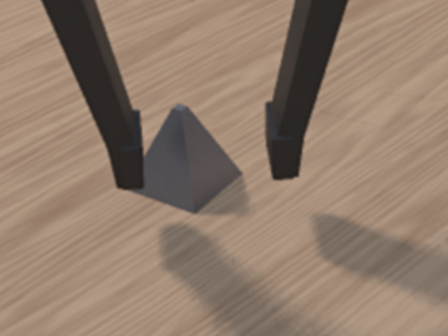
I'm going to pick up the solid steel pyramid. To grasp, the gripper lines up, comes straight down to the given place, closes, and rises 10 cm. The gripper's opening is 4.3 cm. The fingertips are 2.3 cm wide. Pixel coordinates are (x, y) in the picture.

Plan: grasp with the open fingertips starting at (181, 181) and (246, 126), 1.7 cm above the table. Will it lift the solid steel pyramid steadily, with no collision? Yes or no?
Yes
